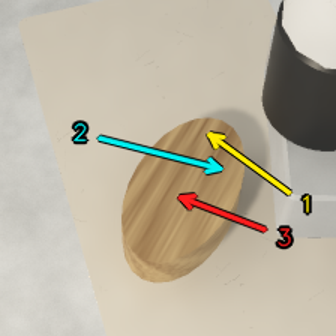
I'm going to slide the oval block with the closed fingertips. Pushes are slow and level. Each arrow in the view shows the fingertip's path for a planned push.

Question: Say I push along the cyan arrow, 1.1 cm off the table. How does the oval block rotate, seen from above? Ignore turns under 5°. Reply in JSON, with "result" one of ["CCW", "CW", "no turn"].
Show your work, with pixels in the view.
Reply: The push goes from (100, 138) to (220, 168).
In the view, it goes mostly right.
The center of mass is at (183, 198).
The push's line passes above the center of mass.
Pushing right, above the center of mass, turns it clockwise.
Answer: {"result": "CW"}
